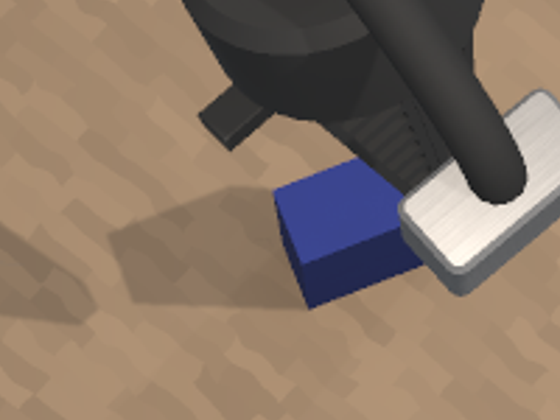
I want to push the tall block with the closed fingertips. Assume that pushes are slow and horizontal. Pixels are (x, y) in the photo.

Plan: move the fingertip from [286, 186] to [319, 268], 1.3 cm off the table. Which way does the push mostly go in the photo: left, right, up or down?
down

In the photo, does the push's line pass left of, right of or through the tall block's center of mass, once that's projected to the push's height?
Left of it

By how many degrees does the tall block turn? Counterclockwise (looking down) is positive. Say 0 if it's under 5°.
39
